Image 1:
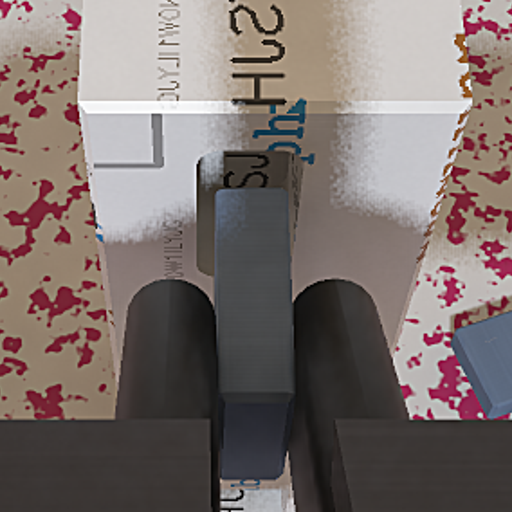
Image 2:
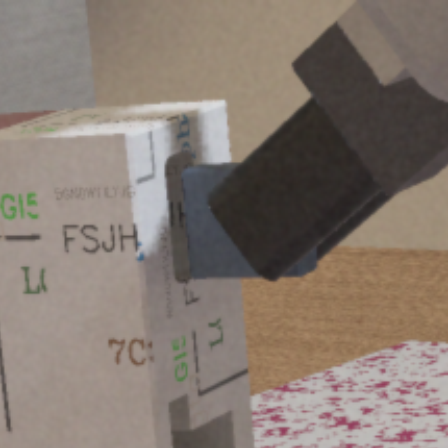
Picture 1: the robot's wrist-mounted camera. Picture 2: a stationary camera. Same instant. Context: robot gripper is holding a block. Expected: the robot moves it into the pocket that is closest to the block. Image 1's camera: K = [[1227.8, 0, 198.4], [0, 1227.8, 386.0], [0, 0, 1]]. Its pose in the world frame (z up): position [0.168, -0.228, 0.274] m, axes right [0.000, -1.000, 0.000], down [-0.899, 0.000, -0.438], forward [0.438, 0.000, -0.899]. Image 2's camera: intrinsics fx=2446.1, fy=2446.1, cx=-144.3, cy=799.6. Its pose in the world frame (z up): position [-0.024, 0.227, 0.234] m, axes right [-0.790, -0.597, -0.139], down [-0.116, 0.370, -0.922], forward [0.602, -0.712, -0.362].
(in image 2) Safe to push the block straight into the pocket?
Yes. It's lined up and straight, so slide it straight in.
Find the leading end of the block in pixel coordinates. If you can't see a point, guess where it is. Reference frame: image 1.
[248, 239]
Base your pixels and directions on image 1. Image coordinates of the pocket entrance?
[246, 219]
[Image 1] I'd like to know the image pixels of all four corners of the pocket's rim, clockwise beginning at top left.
[196, 150], [305, 150], [289, 277], [196, 277]
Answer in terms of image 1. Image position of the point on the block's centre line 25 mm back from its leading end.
[252, 428]
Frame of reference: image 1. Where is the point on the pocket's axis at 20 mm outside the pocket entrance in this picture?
[249, 366]
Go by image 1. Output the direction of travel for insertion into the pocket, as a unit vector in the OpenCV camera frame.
[0.00, -0.90, 0.44]
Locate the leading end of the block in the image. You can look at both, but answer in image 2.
[193, 221]
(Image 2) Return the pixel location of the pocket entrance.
[183, 217]
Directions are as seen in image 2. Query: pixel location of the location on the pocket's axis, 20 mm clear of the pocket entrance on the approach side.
[266, 214]
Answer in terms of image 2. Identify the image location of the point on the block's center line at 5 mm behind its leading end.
[214, 221]
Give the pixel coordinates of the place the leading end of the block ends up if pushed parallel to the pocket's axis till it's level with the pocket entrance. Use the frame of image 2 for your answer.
[184, 222]
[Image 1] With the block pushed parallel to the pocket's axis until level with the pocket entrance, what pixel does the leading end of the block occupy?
[248, 224]
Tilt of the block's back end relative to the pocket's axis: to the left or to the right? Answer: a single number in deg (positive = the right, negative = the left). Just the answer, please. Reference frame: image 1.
0
